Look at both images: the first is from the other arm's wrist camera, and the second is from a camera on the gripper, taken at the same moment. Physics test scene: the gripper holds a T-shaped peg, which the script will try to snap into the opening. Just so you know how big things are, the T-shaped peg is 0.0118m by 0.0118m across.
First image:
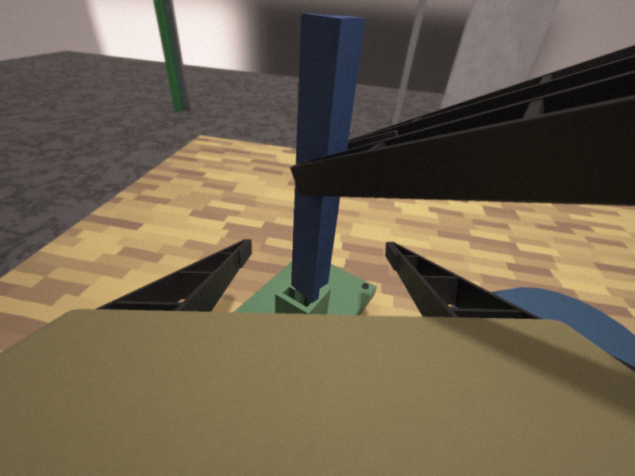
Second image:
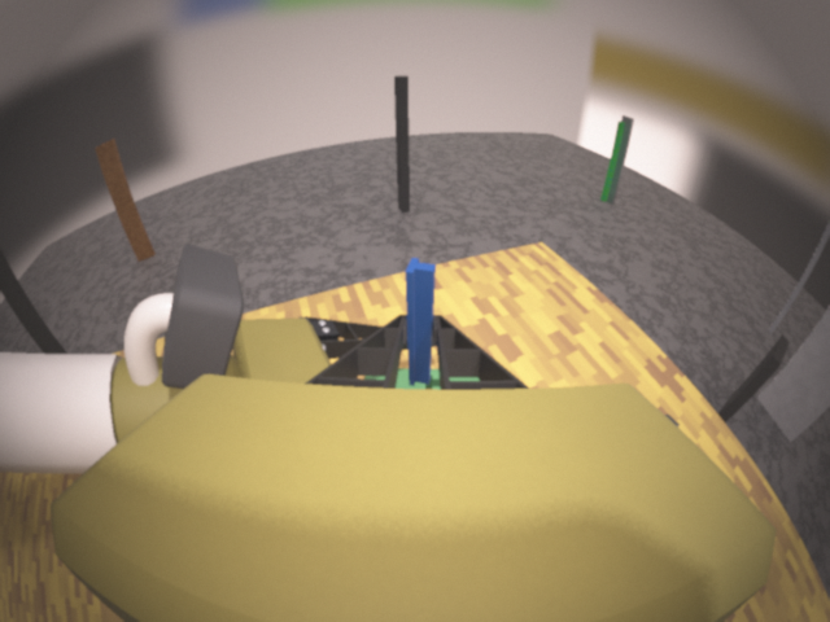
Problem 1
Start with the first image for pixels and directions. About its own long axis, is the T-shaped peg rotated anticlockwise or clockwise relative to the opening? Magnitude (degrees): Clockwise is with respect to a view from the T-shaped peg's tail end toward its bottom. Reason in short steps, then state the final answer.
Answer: Across its bottom, its midline runs from (302, 278) to (323, 295)
Matched to the opening, that would run from (300, 279) to (325, 293)
So it's rolled about 12° clockwise
=> clockwise, 12°
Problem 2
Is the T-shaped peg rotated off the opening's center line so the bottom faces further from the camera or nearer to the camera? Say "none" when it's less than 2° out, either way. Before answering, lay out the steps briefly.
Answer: Bottom at (312, 286)
50 mm back along its center line: (324, 165)
If it were straight, that would be at (324, 165)
The difference has a component of 0.0 px further from the camera
At about 1.49 px/mm, that's 0.0 / 1.49 = 0.0 mm
Its tail end leans asin(0.0 / 50) = 0° that way
=> none
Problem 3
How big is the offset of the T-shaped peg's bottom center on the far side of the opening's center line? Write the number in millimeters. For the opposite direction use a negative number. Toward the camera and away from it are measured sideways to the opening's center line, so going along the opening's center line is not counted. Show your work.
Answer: The first image: bottom at (312, 286), opening at (303, 291)
The second image: bottom at (420, 379), opening at (435, 382)
Let g be the gap along the axis, d the offset away from the first image's camera, and s the offset to the right in the first image
s ≈ 3.7 mm
In the first image it looks 1.9 mm out along the axis: 0.68 g + 0.74 d - 0.01 s = 1.9
In the second image it looks -9.2 mm across the axis (right is positive): 0.82 d + 0.58 s = -9.2
Solving: g = 17.9 mm, d = -13.8 mm
=> -13.8
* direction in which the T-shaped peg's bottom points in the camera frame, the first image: [-0.07, 0.79, 0.61]
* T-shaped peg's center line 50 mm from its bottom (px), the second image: (421, 322)
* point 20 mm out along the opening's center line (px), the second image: (436, 365)
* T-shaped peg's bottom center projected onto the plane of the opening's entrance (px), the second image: (420, 395)
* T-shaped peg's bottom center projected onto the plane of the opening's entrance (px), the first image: (309, 316)
